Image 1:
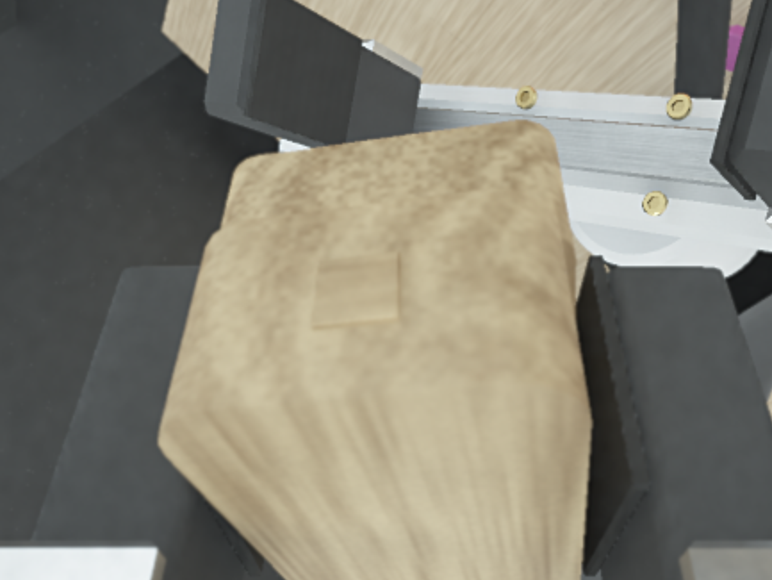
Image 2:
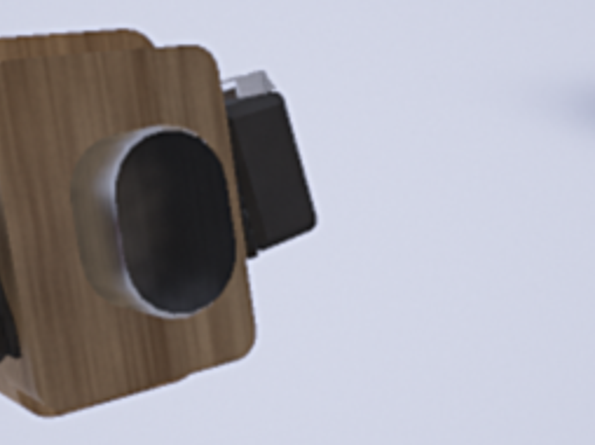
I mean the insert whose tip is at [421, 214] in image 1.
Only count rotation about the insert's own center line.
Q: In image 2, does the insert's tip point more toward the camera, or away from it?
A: toward

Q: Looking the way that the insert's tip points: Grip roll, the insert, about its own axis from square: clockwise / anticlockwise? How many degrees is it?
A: 9 degrees anticlockwise

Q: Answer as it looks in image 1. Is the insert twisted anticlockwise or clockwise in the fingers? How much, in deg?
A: 9 degrees anticlockwise
